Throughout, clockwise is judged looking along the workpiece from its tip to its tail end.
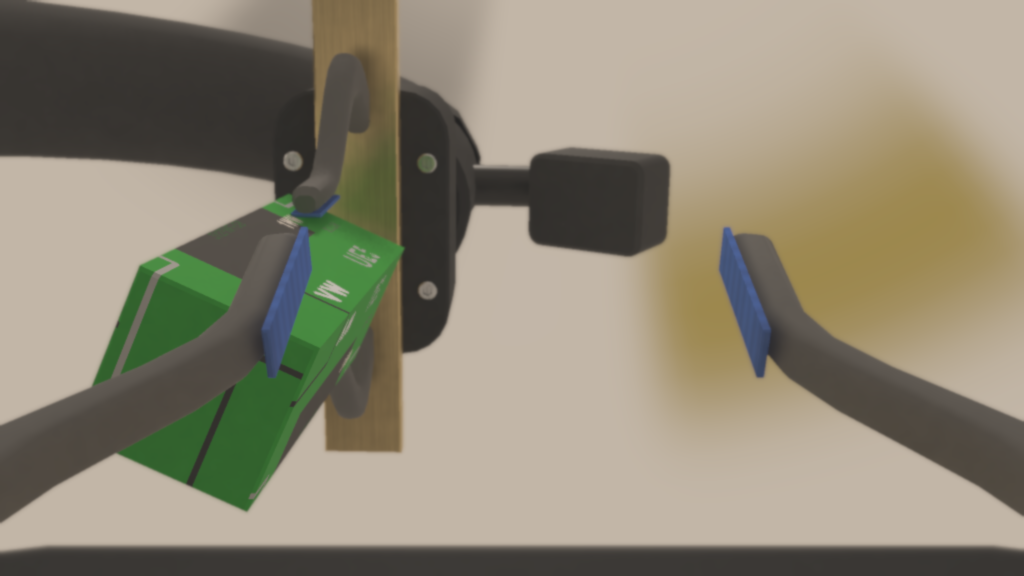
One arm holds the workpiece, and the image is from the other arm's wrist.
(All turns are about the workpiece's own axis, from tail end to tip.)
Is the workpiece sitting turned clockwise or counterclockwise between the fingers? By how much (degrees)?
clockwise, 24 deg
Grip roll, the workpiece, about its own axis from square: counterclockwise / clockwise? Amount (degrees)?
clockwise, 24 deg
